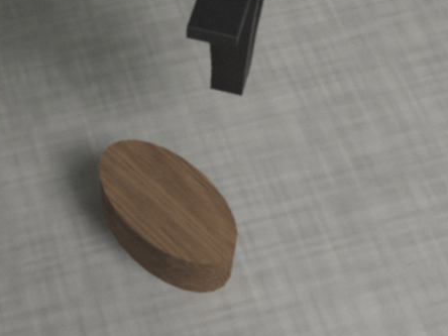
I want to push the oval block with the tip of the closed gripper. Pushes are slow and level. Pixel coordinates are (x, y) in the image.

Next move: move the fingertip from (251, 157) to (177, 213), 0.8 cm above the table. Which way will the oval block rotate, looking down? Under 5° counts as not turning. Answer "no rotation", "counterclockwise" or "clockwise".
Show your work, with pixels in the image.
In the image, it goes mostly left.
The center of mass is at (166, 215). Projected to the push's height, it's at (165, 222).
The push's line passes through the center of mass.
Pushing left, through the center of mass, slides it with almost no turn.
Answer: no rotation
